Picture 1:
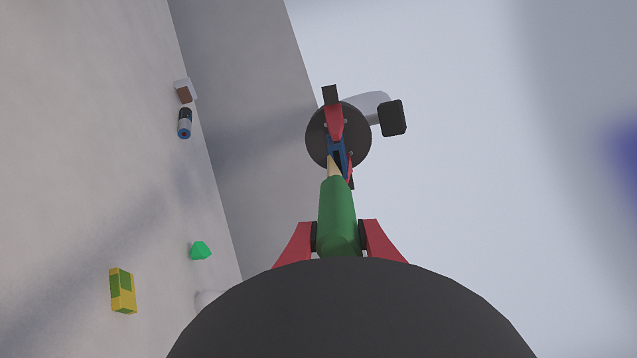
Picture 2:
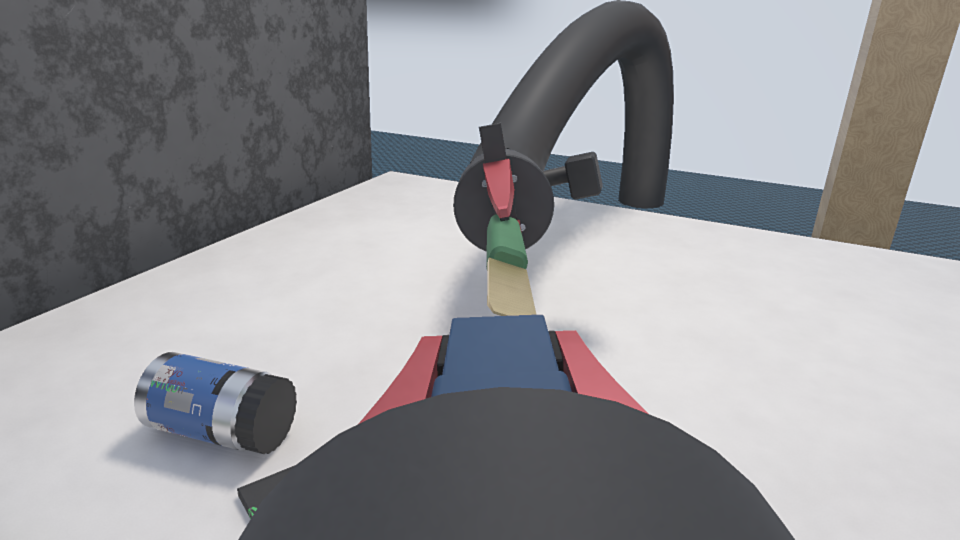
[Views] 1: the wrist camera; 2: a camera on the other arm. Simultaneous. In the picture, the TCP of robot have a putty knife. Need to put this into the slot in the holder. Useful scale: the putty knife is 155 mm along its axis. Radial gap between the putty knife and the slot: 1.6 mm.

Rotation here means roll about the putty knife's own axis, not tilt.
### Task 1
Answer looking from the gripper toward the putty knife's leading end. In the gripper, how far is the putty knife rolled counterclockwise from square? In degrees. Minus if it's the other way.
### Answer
+28

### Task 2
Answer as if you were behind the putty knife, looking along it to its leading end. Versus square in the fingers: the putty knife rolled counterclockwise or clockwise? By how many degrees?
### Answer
28° counterclockwise

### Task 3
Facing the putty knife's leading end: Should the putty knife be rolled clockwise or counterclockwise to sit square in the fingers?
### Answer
Counterclockwise
